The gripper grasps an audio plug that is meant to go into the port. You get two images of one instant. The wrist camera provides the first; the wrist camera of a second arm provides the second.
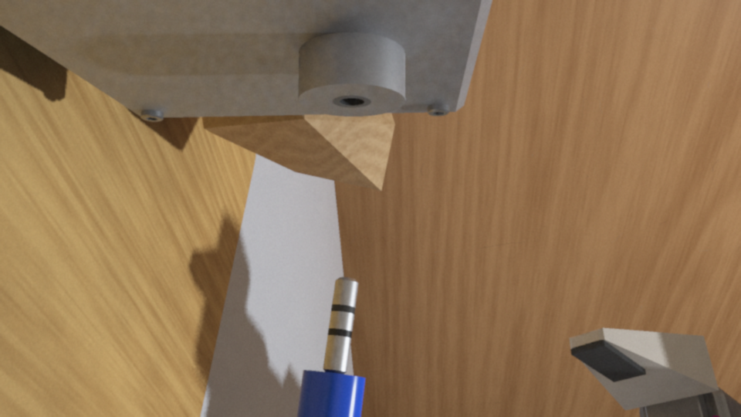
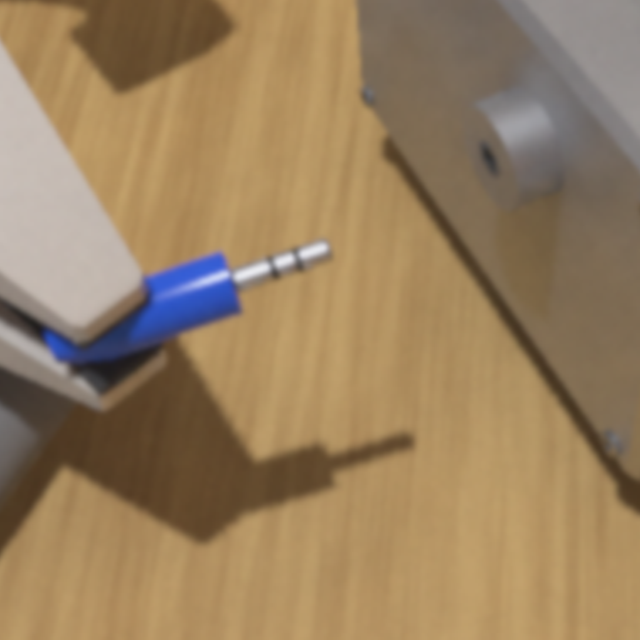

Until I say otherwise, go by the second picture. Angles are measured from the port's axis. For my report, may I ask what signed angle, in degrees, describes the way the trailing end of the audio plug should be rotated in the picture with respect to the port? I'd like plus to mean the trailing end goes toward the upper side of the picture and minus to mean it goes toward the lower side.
-4°
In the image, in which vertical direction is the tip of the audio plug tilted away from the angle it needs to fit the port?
Down
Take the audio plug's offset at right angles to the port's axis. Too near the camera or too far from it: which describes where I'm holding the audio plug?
Too near the camera.
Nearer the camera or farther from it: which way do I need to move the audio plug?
Farther from it.
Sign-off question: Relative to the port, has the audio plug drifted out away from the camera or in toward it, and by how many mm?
In toward the camera, 1 mm
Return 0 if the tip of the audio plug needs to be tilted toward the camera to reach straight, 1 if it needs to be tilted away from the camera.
1
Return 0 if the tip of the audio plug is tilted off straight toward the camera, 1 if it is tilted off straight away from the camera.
0
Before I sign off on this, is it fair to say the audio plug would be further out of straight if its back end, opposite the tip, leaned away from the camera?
Yes
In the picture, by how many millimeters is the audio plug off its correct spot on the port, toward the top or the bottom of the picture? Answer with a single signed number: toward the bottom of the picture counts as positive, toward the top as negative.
+3 mm
